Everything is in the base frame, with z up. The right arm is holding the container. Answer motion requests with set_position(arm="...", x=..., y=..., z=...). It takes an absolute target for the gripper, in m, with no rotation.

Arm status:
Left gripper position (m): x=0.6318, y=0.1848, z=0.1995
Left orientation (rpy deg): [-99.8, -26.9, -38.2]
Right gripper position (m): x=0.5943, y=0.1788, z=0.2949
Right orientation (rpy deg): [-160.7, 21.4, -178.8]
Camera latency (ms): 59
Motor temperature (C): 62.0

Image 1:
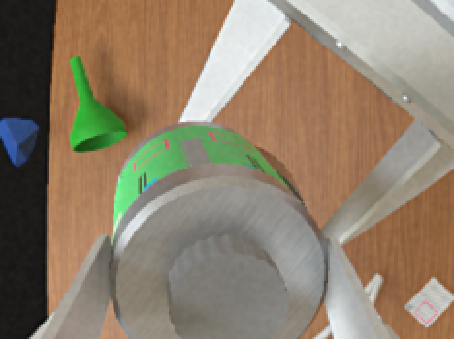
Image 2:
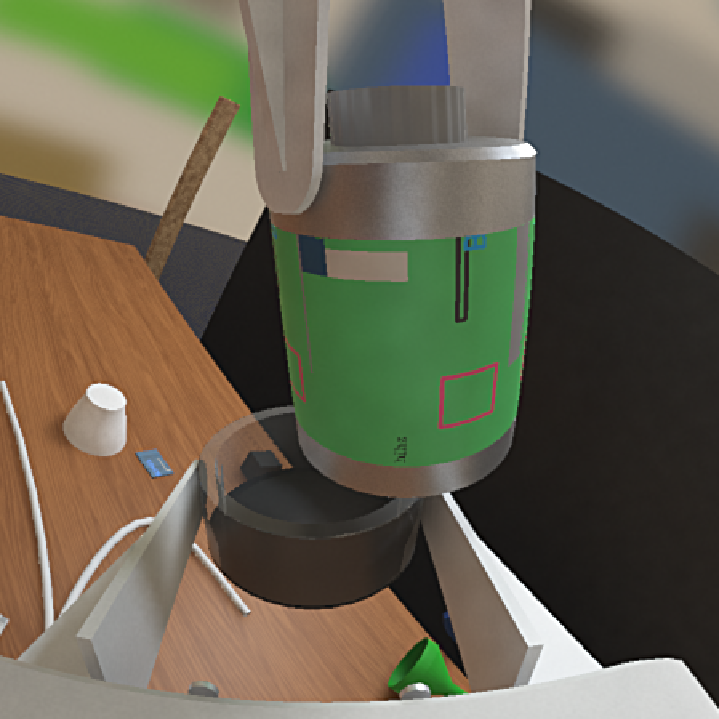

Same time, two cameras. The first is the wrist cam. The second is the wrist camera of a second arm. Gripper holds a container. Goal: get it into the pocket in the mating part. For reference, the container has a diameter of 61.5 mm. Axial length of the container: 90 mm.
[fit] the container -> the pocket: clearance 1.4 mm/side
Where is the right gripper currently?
x=0.5943, y=0.1788, z=0.2949
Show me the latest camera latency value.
59 ms
